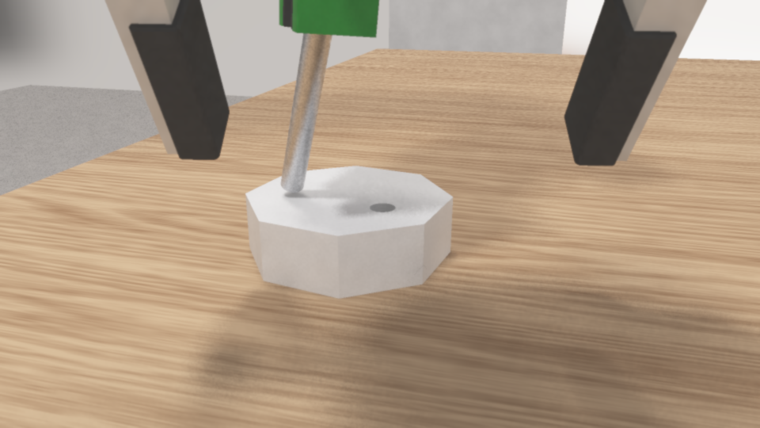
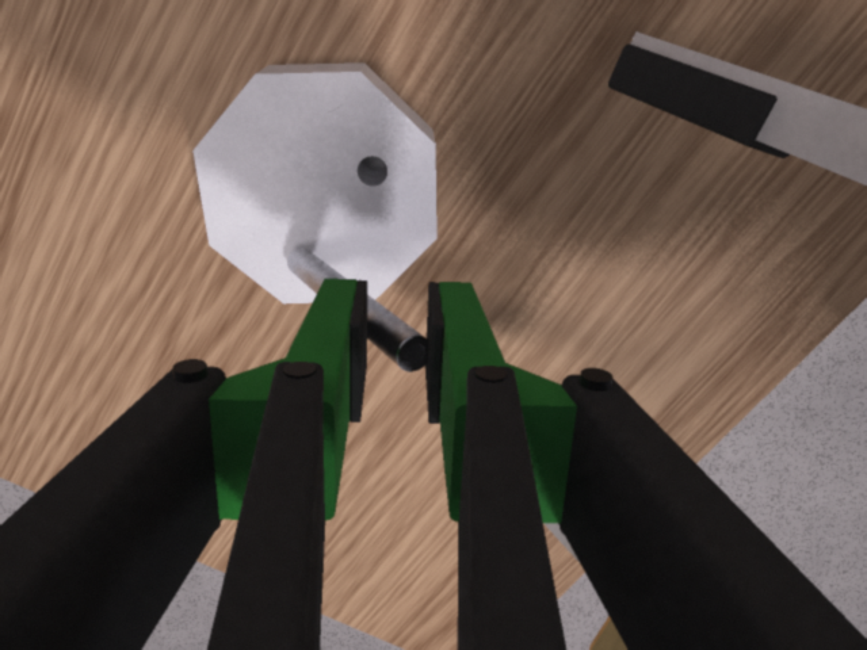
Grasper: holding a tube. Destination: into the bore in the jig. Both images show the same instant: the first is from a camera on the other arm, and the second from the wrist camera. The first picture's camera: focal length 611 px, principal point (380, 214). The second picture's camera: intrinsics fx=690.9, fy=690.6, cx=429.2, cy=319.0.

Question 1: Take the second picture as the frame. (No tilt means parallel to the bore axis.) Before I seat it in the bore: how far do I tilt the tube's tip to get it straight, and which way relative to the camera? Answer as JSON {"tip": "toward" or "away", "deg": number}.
{"tip": "toward", "deg": 14}
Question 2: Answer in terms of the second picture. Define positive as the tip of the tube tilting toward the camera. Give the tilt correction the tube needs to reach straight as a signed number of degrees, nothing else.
14
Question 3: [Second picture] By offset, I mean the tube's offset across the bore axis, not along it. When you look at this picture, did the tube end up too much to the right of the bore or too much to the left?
left
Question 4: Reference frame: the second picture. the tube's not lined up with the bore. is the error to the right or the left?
to the left
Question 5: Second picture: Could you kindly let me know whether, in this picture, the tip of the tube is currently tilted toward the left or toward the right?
The tip is tilted toward the left.
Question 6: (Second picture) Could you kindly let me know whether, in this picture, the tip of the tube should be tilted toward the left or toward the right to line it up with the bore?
The tip should be tilted toward the right.
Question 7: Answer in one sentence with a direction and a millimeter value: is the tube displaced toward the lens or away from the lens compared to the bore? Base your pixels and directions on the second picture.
It is displaced 30 mm away from the lens.
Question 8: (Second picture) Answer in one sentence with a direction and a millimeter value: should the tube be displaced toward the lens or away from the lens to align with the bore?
It should be displaced 30 mm toward the lens.
